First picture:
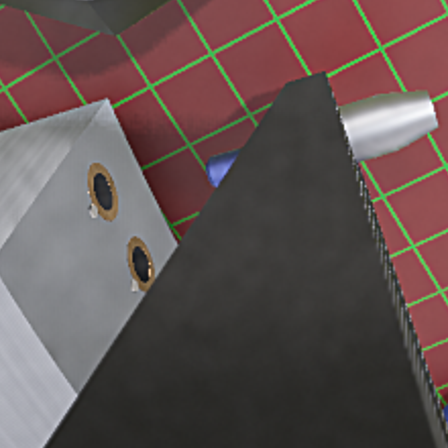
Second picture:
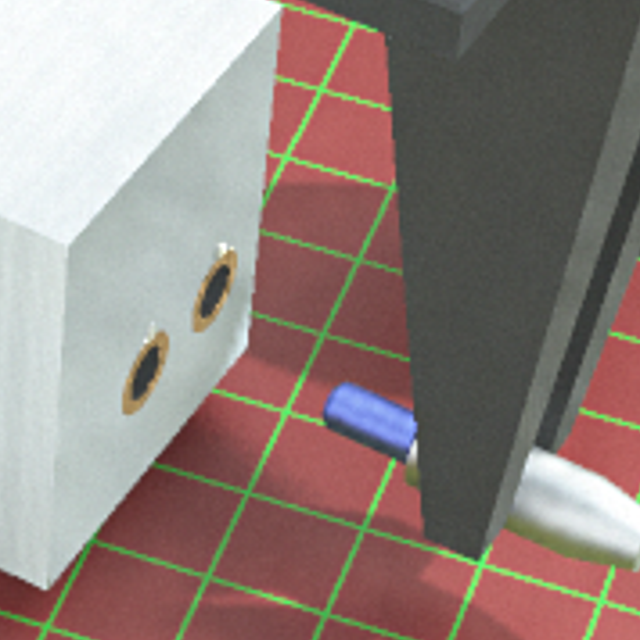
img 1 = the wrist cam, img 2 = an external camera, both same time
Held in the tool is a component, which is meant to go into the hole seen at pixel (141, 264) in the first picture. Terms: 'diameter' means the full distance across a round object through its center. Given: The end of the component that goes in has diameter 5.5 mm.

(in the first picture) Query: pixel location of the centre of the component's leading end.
(210,174)
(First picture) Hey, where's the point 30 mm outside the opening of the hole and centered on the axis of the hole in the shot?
(312,221)
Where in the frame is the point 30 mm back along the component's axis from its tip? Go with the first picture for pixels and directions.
(393,120)
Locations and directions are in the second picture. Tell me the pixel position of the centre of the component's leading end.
(331,402)
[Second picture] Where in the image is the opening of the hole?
(145,373)
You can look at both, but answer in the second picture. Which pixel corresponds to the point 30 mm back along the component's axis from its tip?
(590,519)
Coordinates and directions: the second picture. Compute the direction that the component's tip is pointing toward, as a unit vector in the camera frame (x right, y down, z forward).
[-0.85, -0.37, 0.38]
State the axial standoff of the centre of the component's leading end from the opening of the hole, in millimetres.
16.5 mm
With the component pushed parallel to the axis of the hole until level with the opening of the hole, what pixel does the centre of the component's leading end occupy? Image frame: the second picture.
(193,340)
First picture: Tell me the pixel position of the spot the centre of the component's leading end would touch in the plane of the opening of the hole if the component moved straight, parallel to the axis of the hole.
(120,198)
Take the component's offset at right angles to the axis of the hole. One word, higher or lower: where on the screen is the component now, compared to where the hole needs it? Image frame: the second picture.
higher
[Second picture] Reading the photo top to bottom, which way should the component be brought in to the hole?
Toward the bottom
